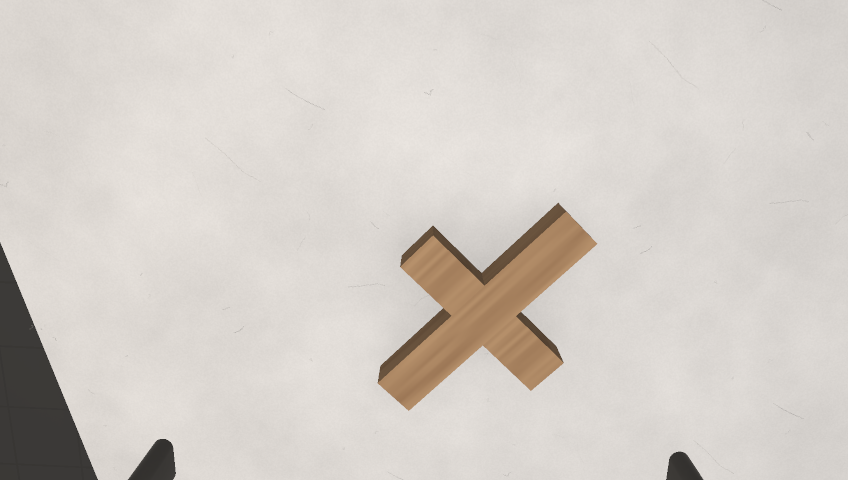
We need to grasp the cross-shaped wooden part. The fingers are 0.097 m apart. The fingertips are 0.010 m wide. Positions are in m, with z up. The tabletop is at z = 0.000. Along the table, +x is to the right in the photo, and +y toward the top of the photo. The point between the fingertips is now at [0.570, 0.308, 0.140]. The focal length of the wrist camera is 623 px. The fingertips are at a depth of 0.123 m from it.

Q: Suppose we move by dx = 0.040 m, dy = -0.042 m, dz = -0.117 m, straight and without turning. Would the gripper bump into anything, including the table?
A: No.

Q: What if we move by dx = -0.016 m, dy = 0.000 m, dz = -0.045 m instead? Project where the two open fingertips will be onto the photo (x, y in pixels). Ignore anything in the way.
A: [184, 354] and [545, 363]

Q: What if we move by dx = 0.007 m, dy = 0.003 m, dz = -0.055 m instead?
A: [277, 329] and [621, 337]

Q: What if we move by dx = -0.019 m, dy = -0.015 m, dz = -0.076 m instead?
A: [214, 355] and [514, 362]

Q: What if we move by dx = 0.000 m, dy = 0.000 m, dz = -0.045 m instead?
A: [241, 356] and [604, 364]
